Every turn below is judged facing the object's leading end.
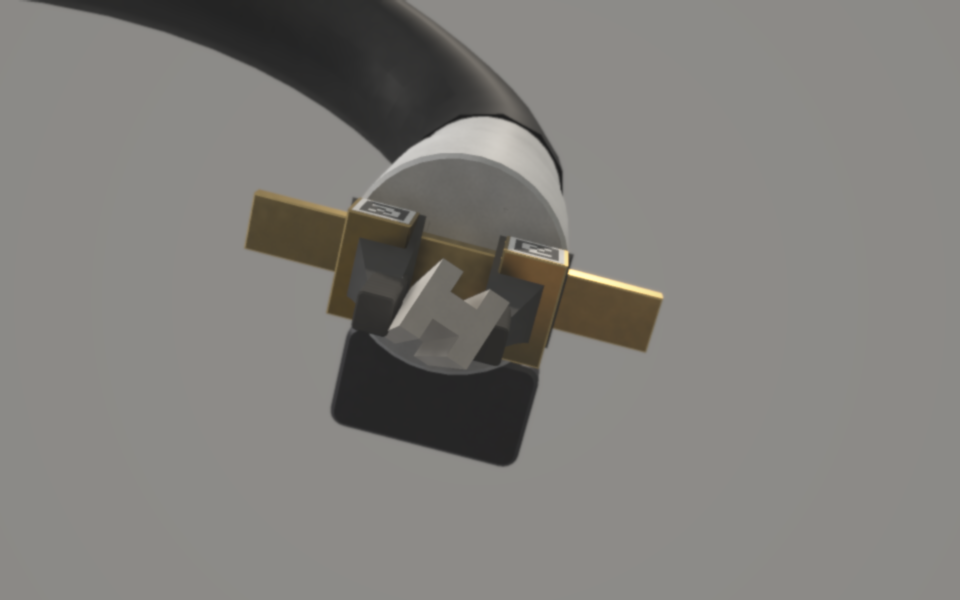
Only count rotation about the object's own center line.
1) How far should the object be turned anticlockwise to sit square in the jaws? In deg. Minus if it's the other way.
18
